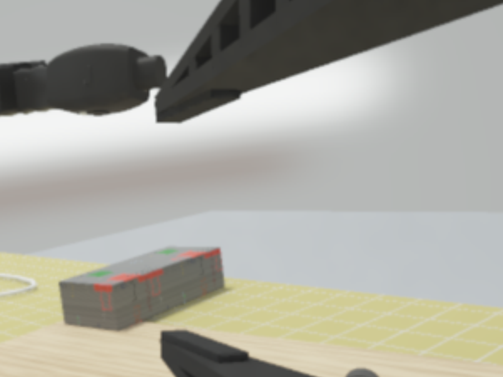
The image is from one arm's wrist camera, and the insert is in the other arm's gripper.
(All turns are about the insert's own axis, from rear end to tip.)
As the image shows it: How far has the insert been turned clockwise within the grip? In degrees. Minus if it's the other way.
16
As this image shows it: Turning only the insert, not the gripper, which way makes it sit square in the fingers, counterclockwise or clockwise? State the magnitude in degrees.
Counterclockwise, 16 deg
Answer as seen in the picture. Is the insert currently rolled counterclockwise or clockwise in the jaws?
Clockwise
